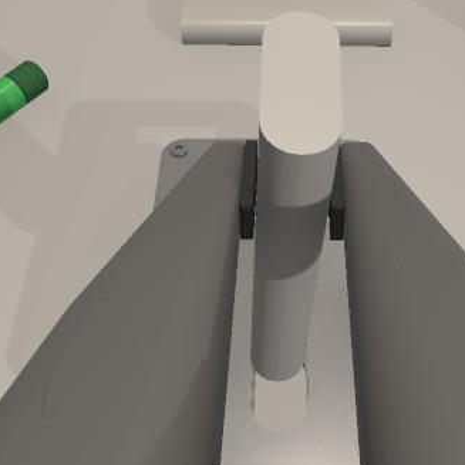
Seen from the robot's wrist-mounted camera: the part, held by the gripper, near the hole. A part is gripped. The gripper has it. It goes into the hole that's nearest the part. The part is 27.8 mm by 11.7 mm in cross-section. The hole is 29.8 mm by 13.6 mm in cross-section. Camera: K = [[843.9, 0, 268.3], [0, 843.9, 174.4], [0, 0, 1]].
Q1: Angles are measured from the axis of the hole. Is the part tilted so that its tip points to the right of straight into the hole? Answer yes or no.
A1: no
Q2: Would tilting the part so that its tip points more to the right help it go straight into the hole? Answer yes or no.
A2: yes
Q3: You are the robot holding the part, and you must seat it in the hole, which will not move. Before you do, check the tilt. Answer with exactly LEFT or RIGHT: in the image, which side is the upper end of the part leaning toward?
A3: RIGHT
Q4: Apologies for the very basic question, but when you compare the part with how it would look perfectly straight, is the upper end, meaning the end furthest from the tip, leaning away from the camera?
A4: No
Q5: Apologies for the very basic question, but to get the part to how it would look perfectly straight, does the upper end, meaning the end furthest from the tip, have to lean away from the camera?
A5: Yes
